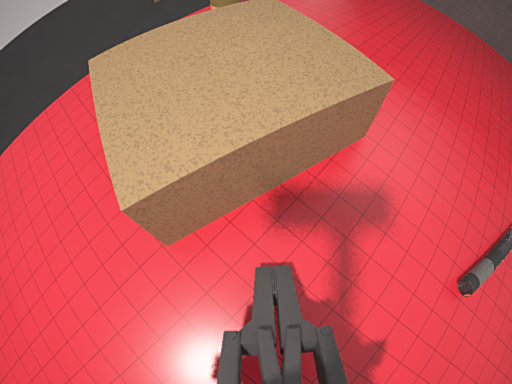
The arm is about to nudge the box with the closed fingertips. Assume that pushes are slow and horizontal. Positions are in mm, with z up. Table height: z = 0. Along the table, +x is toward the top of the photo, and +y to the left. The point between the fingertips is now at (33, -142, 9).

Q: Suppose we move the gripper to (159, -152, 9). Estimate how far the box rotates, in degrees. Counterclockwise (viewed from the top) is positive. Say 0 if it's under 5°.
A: 21

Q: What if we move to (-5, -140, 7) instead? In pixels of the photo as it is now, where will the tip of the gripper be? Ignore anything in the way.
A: (268, 335)

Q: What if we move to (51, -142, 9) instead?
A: (271, 244)

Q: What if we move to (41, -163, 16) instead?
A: (308, 257)
